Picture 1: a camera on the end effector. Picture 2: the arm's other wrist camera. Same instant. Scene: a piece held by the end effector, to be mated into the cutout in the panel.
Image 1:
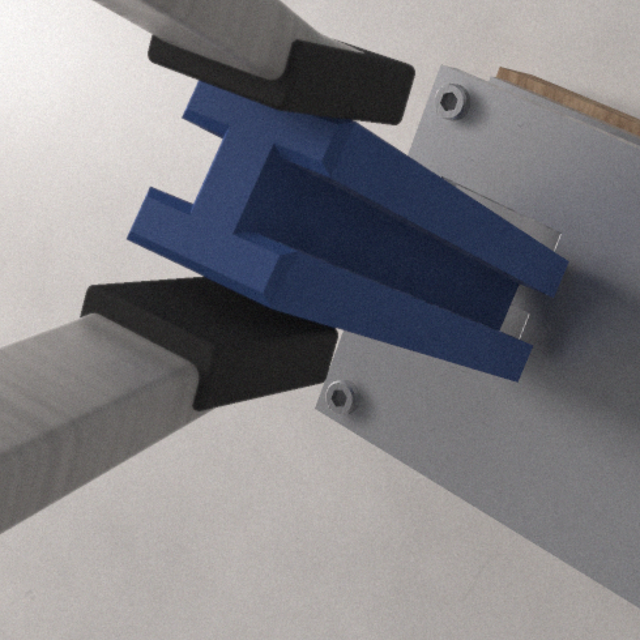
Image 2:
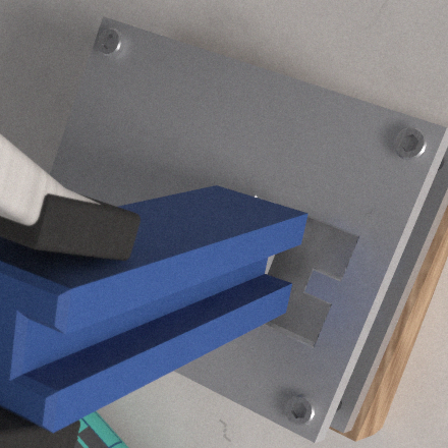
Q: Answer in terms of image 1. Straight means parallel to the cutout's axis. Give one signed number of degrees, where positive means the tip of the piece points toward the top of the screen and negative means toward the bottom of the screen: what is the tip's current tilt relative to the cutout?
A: -13
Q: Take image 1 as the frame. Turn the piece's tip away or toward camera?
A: toward
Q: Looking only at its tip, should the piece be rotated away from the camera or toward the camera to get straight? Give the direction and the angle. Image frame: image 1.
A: Toward the camera, 7°
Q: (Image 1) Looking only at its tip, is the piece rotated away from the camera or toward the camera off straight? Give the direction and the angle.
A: Away from the camera, 7°
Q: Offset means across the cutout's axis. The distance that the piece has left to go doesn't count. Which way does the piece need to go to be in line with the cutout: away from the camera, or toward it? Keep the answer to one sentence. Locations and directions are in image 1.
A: It needs to go away from the camera.
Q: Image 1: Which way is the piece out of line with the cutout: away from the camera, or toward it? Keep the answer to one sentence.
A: It is out of line toward the camera.
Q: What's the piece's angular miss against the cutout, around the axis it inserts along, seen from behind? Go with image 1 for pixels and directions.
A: 4 degrees counterclockwise
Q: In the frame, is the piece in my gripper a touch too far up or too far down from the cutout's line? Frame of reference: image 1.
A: down
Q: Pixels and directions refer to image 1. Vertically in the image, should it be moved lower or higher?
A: Higher
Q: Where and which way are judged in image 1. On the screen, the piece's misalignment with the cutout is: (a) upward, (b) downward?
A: (b) downward
